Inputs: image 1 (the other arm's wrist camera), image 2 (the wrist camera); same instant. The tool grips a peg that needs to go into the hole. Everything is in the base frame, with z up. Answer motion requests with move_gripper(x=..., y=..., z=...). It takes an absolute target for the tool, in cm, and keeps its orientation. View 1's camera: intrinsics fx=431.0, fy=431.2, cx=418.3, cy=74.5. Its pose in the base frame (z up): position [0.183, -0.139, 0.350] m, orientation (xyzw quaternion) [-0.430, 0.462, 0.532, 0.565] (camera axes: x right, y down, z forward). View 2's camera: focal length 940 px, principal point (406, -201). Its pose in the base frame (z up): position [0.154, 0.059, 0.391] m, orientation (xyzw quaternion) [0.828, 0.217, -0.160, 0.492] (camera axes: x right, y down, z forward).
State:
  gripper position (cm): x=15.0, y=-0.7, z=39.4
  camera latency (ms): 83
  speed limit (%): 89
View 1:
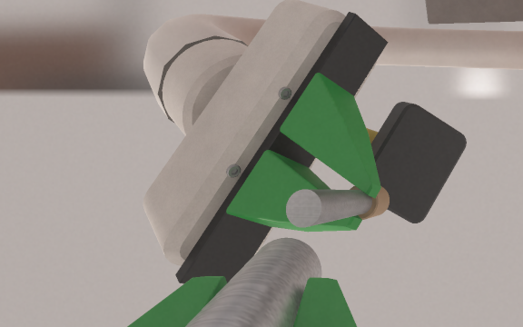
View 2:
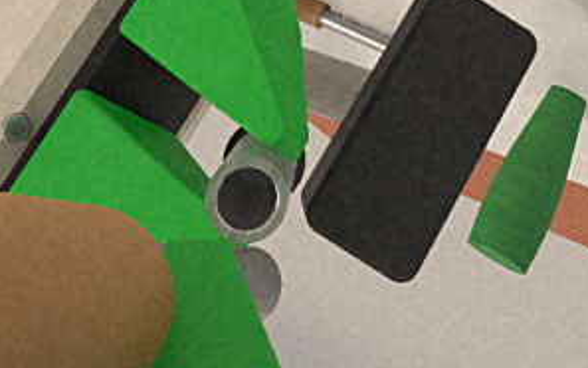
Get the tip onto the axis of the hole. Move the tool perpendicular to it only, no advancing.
move_gripper(x=14.6, y=-0.6, z=39.1)
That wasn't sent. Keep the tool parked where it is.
move_gripper(x=15.0, y=-0.7, z=39.4)
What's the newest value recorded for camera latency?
83 ms
